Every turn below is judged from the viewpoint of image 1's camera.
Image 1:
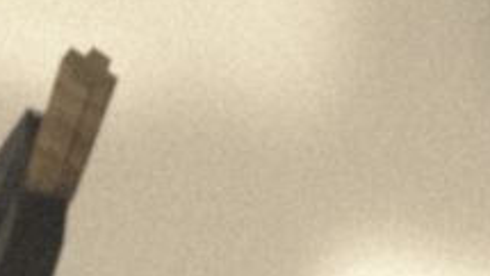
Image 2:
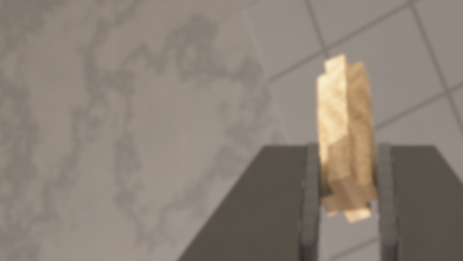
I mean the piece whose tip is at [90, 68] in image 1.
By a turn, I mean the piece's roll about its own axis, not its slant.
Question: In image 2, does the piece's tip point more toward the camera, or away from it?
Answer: away
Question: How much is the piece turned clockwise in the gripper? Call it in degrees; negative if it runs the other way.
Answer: +22
